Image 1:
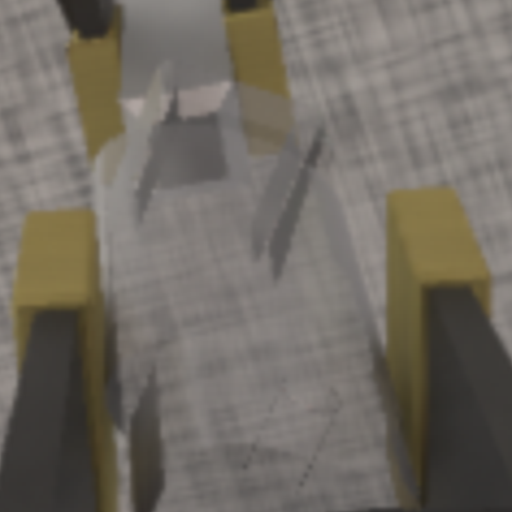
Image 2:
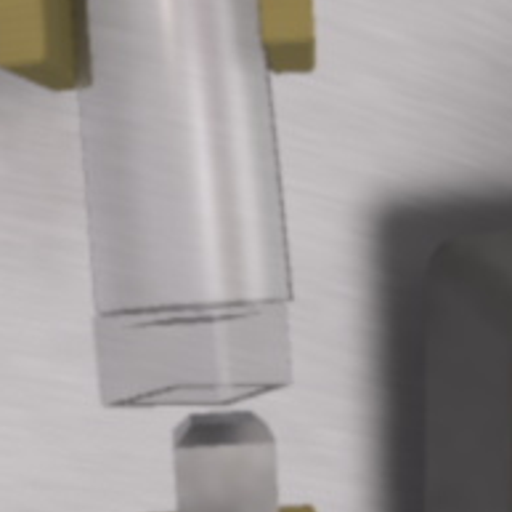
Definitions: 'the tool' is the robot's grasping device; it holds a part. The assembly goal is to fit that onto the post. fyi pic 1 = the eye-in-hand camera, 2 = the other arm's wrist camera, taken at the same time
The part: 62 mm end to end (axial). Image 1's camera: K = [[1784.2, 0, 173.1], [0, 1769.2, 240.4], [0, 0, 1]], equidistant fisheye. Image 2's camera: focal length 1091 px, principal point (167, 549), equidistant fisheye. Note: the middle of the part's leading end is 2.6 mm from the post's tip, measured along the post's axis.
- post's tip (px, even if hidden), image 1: (187, 151)
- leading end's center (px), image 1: (213, 158)
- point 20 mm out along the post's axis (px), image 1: (193, 237)
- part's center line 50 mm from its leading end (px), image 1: (264, 448)
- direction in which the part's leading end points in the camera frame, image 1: [-0.05, -0.43, 0.90]
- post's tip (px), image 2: (221, 417)
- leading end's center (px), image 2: (198, 394)
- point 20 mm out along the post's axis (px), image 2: (210, 230)
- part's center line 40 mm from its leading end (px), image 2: (165, 24)
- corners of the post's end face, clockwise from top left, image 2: (189, 413), (250, 410), (254, 421), (190, 424)
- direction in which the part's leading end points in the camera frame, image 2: [0.09, 0.96, 0.26]
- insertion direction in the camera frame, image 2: [0.06, 0.95, 0.29]
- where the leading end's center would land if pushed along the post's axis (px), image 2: (199, 418)
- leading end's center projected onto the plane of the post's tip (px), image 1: (212, 148)

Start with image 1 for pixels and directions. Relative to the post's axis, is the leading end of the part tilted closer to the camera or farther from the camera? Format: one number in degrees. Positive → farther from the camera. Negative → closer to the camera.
-2

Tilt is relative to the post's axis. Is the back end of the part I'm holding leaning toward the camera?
No.

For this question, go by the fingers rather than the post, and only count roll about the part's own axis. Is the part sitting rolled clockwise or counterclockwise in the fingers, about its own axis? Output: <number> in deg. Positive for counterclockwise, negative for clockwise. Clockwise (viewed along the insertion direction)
-23

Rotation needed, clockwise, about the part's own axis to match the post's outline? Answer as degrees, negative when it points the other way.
-31

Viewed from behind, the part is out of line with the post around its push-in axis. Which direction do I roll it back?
Counterclockwise

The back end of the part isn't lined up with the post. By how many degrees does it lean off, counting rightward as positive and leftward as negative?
+2°

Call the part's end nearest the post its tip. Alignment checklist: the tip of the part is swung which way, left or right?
left
